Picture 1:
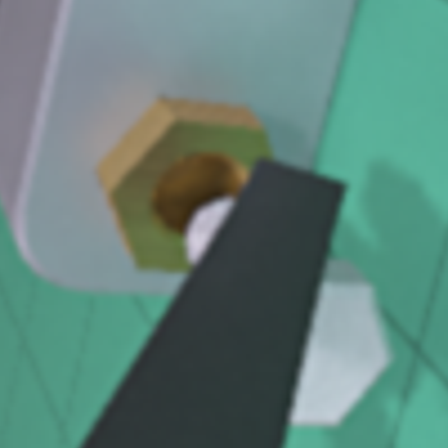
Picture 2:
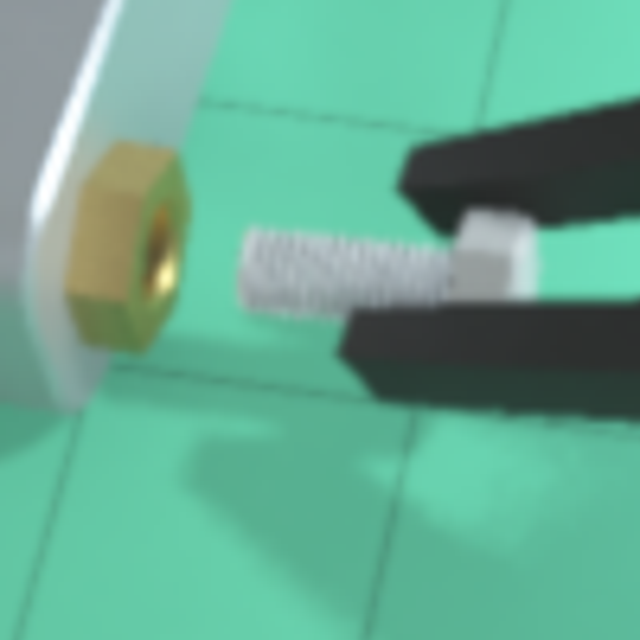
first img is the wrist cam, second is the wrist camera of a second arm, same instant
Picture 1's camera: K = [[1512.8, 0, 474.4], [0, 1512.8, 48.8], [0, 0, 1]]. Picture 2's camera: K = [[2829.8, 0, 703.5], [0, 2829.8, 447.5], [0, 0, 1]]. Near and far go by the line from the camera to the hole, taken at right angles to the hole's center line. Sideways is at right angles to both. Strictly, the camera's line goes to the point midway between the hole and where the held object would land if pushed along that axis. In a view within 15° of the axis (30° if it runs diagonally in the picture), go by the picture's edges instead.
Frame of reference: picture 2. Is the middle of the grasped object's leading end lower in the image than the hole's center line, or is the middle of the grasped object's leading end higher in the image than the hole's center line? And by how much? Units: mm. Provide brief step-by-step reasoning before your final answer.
Tip at (248, 269), hole at (161, 253)
Gap along the axis ≈ 10.1 mm
Pushed straight in, it lands at (160, 254)
Its miss has a component of 1.0 px toward the bottom of the picture
Scale that way ≈ 8.97 px/mm
Offset = 1.0 / 8.97 = 0.1 mm
Answer: Lower, 0.1 mm

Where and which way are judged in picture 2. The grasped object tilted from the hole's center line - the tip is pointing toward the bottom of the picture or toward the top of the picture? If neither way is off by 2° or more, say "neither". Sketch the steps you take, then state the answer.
Tip at (248, 269)
30 mm back along its center line: (514, 296)
If it were straight, that would be at (511, 316)
The difference has a component of 19.6 px toward the top of the picture
At about 9.05 px/mm, that's 19.6 / 9.05 = 2.2 mm
Its rear end leans asin(2.2 / 30) = 4° that way, so its tip points toward the bottom of the picture
Answer: Down
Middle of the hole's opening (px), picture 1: (201, 199)
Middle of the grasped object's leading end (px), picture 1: (226, 237)
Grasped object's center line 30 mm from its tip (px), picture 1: (311, 352)
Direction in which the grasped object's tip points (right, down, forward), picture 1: [-0.43, -0.28, 0.86]
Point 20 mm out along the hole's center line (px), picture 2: (335, 284)
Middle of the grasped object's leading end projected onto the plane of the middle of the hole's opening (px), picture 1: (201, 200)
